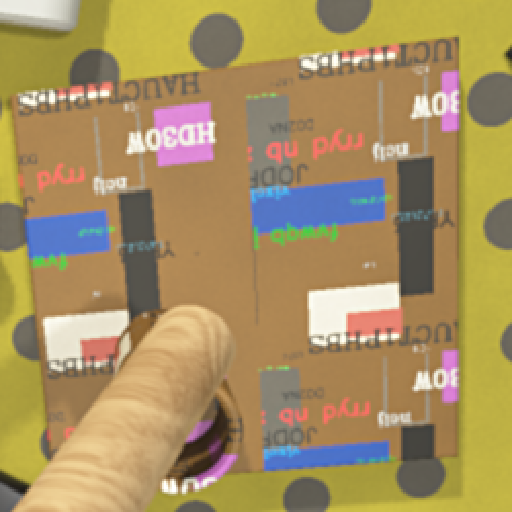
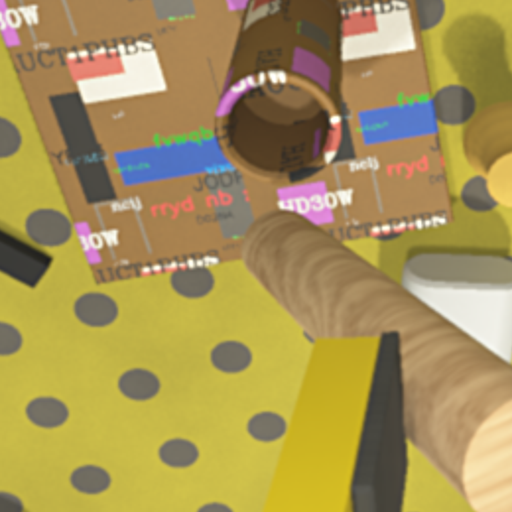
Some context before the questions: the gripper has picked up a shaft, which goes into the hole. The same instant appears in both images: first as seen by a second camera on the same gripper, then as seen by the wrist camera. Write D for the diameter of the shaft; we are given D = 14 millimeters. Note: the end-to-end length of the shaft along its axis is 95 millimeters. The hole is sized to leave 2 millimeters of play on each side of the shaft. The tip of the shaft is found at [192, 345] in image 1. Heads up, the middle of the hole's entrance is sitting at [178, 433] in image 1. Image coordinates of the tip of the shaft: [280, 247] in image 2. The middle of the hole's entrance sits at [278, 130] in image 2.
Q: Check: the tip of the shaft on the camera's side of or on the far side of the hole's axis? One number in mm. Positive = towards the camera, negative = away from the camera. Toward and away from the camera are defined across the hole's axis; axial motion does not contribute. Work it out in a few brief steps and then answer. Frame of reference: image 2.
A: Image 2: tip at [280, 247], hole at [278, 130]
Image 1: tip at [192, 345], hole at [178, 433]
Let g be the gap along the axis, d the offset away from image 2's camera, and s the offset to the right in image 2
s ≈ 3.1 mm
In image 2 it looks 20.7 mm out along the axis: 0.43 g + 0.9 d - 0.02 s = 20.7
In image 1 it looks -13.6 mm out along the axis: 0.3 g - 0.86 d - 0.41 s = -13.6
Solving: g = 10.6 mm, d = 18.0 mm
Answer: -18.0
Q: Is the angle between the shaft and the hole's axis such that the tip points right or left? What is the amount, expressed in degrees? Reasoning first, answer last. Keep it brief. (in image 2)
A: Tip at [280, 247]
50 mm back along its center line: [375, 329]
If it were straight, that would be at [258, 436]
The difference has a component of 101.5 px right
At about 7.33 px/mm, that's 101.5 / 7.33 = 13.8 mm
Its rear end leans asin(13.8 / 50) = 16° that way, so its tip points left
Answer: 16° left
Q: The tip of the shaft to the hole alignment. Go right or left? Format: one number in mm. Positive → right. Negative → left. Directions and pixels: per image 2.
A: -3.1
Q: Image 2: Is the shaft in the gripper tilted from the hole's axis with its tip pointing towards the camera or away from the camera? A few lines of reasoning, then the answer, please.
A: Tip at [280, 247]
50 mm back along its center line: [375, 329]
If it were straight, that would be at [258, 436]
The difference has a component of 94.2 px towards the camera
At about 5.82 px/mm, that's 94.2 / 5.82 = 16.2 mm
Its rear end leans asin(16.2 / 50) = 19° that way, so its tip points away from the camera
Answer: away
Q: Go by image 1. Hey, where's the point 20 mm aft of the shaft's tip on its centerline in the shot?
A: [152, 404]
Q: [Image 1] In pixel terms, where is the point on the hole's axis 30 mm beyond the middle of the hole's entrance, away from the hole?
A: [189, 491]
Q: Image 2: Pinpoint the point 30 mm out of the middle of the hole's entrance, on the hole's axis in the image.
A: [265, 212]
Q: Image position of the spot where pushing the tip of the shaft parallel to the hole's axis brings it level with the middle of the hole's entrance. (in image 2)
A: [283, 217]
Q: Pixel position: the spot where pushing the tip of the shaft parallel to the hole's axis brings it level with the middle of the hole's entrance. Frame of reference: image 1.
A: [188, 332]
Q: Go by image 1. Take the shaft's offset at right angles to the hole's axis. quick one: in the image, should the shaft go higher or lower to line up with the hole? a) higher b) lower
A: b
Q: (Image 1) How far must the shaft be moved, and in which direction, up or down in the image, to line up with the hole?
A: 18.2 mm down
